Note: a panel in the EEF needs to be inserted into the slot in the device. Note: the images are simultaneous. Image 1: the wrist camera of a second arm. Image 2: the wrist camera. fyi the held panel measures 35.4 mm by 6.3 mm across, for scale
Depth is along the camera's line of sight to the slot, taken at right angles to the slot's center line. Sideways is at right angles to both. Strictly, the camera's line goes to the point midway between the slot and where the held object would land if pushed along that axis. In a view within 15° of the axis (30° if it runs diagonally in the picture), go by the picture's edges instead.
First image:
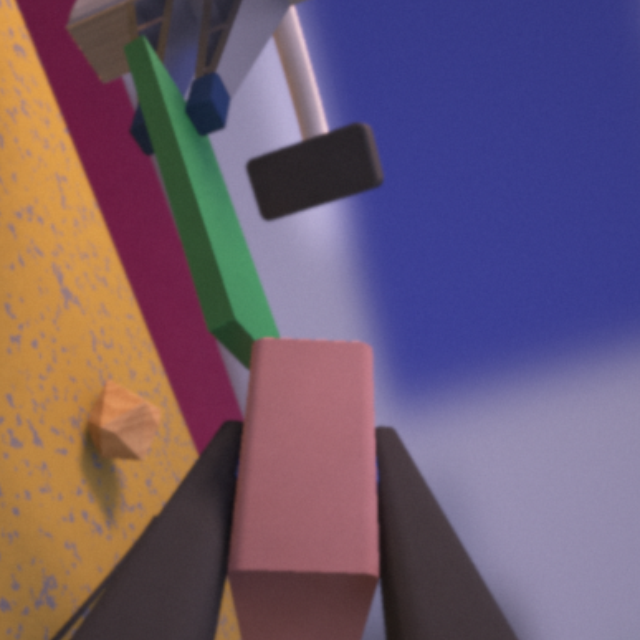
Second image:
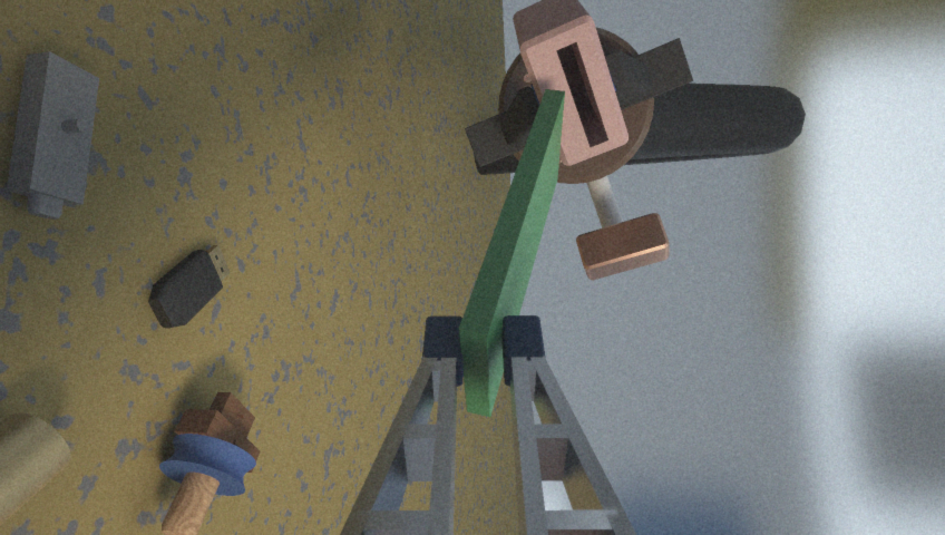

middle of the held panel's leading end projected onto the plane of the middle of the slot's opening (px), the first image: (256, 380)
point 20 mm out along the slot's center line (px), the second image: (593, 118)
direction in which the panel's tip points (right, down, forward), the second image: [0.27, -0.72, 0.64]
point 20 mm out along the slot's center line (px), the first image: (320, 337)
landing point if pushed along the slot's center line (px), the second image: (550, 131)
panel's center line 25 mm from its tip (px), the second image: (537, 182)
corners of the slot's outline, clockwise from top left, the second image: (556, 50), (576, 41), (608, 140), (590, 147)
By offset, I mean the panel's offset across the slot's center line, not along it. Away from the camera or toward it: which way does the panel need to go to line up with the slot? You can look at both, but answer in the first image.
away
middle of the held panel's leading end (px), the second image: (552, 136)
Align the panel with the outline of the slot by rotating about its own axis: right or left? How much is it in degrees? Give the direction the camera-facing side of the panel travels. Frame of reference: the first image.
23° right
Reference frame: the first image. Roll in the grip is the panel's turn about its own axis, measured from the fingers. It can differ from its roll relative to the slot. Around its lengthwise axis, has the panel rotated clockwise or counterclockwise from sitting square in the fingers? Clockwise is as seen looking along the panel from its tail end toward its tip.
counterclockwise
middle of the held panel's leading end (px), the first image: (258, 363)
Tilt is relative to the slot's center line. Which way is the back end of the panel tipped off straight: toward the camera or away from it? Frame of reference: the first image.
The back end is tipped toward the camera.
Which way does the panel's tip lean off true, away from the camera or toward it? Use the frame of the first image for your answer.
Away
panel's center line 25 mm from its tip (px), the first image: (230, 280)
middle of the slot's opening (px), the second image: (583, 97)
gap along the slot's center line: 5.0 mm
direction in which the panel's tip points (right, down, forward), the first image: [0.32, 0.85, -0.42]
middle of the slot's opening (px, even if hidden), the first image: (318, 401)
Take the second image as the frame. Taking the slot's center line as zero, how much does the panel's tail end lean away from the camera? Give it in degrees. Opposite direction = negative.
7
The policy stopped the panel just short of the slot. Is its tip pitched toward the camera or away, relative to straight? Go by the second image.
Its tip is pitched toward the camera.
